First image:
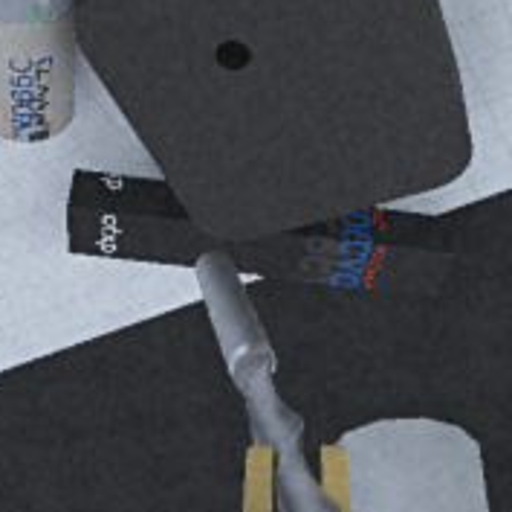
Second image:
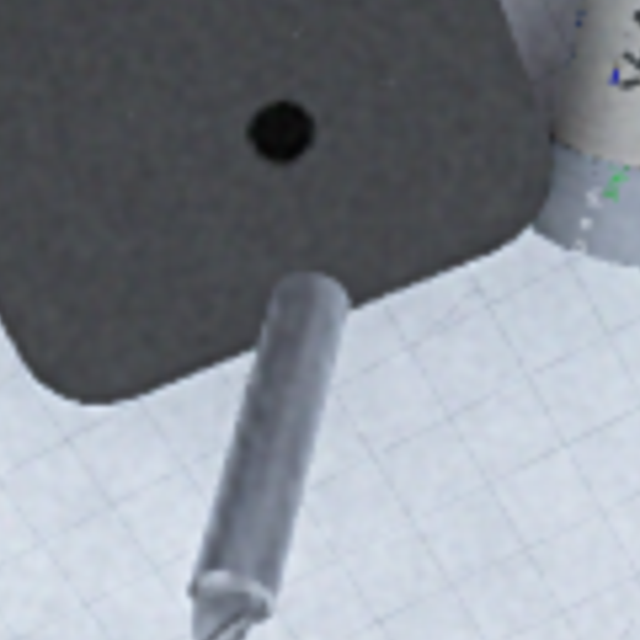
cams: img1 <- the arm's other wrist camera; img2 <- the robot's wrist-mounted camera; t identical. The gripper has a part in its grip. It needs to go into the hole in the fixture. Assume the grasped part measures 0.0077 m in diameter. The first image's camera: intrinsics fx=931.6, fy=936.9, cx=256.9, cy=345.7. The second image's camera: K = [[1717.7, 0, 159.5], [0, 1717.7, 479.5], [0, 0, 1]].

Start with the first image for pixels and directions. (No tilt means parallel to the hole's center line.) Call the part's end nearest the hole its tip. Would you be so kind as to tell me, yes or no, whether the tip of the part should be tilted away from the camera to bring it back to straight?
No
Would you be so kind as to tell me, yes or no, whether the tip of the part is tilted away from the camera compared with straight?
Yes
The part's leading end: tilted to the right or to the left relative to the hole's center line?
left
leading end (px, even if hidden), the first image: (214, 267)
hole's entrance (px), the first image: (232, 58)
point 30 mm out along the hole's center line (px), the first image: (227, 143)
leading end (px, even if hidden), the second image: (312, 295)
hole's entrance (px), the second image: (281, 133)
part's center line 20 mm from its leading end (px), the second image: (272, 443)
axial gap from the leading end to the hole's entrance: 66 mm
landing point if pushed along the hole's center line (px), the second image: (290, 133)
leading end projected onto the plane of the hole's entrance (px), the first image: (227, 58)
